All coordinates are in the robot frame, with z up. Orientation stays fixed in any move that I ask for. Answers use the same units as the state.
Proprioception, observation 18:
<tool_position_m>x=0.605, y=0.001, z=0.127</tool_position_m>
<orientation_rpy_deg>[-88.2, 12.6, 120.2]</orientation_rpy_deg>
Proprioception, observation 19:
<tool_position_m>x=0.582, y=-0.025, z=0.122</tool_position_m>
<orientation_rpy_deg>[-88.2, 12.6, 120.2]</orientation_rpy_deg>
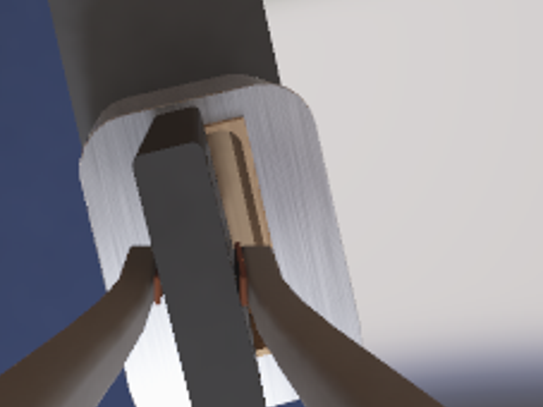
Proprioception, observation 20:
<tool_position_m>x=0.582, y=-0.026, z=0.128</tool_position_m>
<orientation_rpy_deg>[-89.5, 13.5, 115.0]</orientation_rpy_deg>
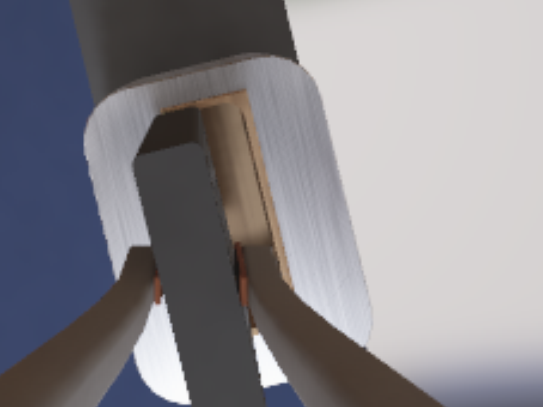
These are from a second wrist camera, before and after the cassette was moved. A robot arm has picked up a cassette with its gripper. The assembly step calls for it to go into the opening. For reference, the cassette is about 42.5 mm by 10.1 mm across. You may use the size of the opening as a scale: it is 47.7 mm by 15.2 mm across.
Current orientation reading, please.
[-89.5, 13.5, 115.0]
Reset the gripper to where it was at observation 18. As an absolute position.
x=0.605, y=0.001, z=0.127
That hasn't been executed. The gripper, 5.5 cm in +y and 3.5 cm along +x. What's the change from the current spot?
x=0.035, y=0.055, z=0.000
